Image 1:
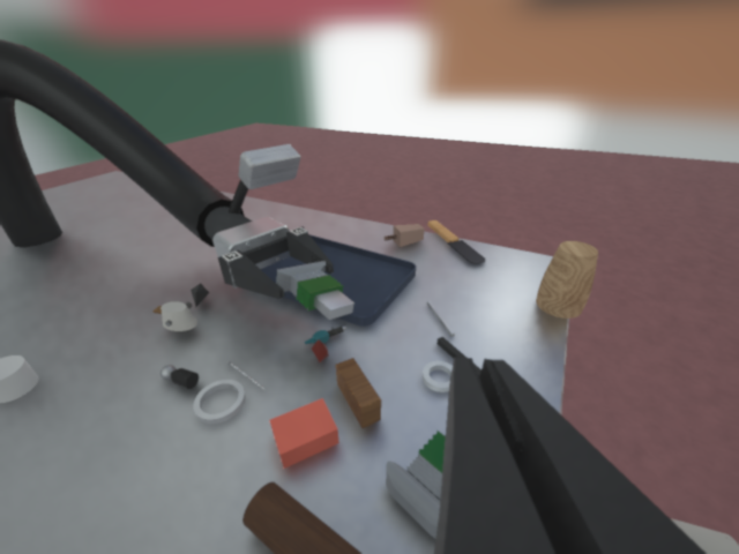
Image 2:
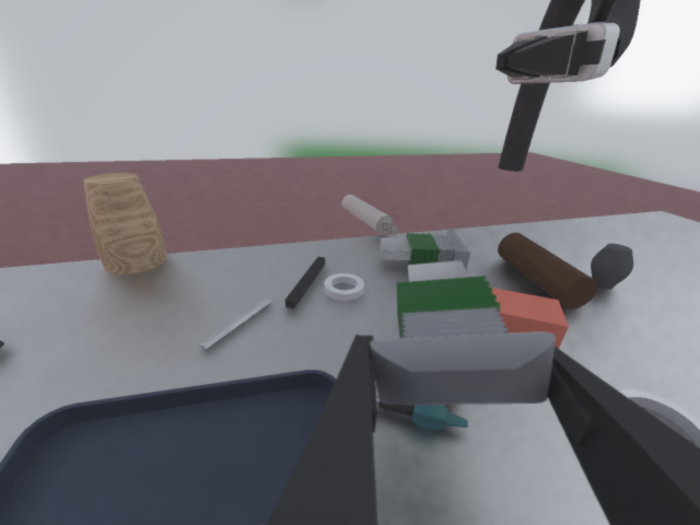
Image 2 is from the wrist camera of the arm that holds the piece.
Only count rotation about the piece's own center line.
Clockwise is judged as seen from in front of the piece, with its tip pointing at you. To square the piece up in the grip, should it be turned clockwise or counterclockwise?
Counterclockwise
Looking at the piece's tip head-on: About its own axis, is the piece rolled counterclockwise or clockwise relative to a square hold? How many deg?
Clockwise, 11 deg
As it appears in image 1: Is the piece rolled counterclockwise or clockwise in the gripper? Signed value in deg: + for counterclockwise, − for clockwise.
-11
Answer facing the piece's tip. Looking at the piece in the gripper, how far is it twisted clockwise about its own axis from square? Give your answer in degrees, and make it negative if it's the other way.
11
